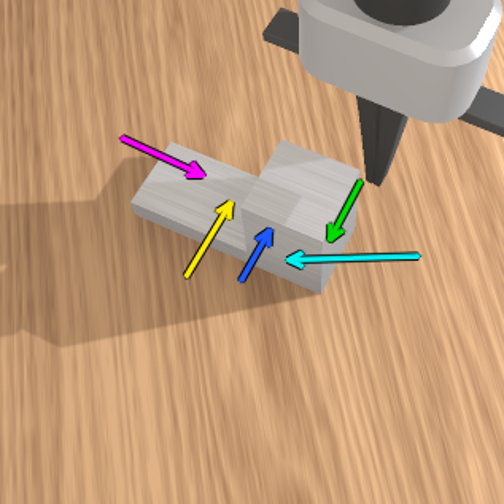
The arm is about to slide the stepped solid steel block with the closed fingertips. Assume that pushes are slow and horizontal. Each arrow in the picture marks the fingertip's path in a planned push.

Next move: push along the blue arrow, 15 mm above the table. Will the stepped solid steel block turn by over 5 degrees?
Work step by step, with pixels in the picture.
The push goes from (241, 280) to (269, 230).
In the picture, it goes mostly up.
The center of mass is at (275, 213). Projected to the push's height, it's at (276, 221).
The push's line passes through the center of mass.
Pushing up, through the center of mass, slides it with almost no turn.
Answer: No
